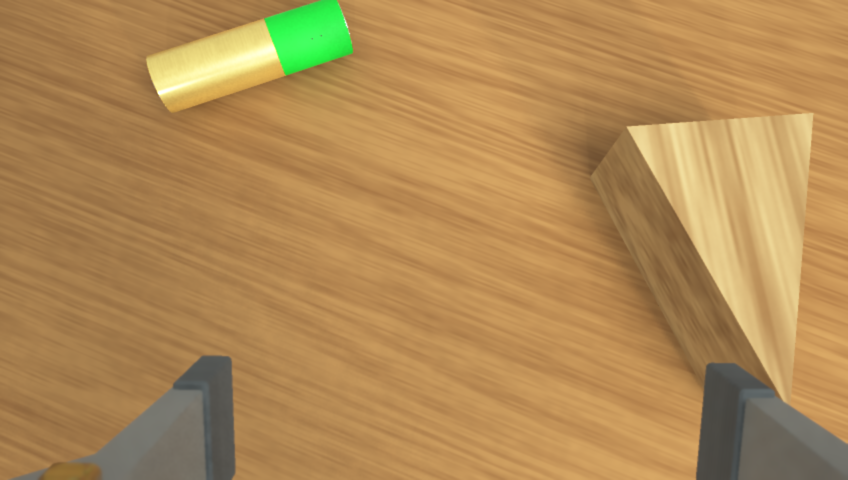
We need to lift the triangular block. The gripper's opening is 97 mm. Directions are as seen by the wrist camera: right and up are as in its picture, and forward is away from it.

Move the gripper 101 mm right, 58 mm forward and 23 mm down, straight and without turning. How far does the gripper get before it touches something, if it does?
All the way
